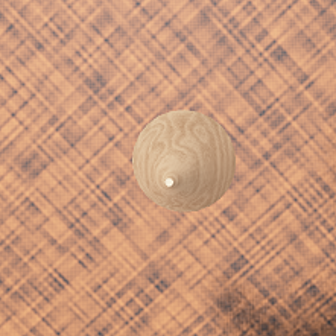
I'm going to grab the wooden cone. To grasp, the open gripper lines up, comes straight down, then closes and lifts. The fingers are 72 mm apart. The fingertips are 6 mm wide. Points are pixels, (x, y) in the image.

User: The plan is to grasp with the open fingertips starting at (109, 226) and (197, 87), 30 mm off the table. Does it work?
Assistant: No.
